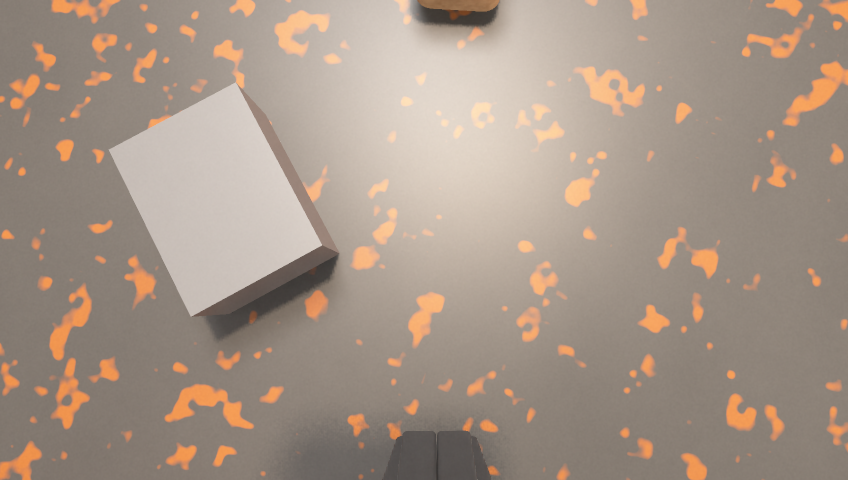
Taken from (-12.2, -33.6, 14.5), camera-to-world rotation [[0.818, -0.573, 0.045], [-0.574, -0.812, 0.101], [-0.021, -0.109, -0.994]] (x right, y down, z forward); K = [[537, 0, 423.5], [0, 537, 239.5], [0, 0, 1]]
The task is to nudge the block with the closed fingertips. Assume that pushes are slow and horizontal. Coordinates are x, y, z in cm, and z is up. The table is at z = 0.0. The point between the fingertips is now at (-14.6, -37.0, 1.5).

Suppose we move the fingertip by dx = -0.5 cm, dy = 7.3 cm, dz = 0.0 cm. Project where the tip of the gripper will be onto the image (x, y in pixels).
(248, 234)

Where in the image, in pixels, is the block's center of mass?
(232, 205)

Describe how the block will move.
It slides along with almost no turn.
